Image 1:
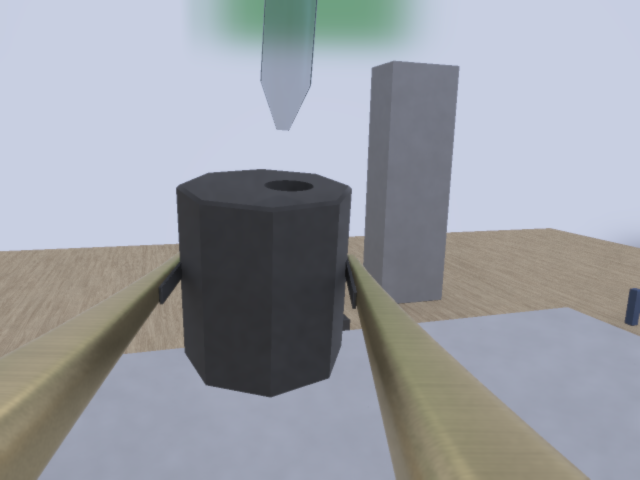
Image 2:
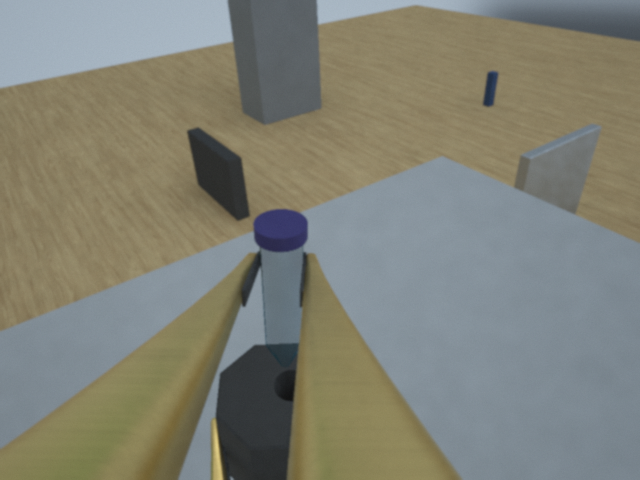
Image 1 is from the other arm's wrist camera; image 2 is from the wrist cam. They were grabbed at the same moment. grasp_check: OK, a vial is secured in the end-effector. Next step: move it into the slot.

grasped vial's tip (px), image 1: (282, 130)
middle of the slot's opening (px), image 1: (289, 185)
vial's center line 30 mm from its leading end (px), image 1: (290, 16)
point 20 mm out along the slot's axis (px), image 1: (290, 115)
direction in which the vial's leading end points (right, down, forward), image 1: [-0.08, 0.97, 0.22]
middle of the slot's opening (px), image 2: (291, 385)
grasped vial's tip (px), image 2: (285, 363)
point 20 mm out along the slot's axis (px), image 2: (290, 356)
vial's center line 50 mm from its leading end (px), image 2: (281, 260)
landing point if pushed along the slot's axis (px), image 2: (286, 386)
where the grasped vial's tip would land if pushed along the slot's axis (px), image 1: (281, 185)

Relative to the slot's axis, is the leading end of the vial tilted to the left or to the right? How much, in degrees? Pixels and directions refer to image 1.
left, 3°

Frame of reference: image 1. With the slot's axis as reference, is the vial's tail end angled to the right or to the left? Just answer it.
right

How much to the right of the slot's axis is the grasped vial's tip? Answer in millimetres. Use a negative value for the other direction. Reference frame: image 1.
-2.2

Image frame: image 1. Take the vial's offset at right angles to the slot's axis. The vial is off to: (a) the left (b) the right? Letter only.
a

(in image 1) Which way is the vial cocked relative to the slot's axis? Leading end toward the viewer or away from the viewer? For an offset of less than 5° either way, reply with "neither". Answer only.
toward
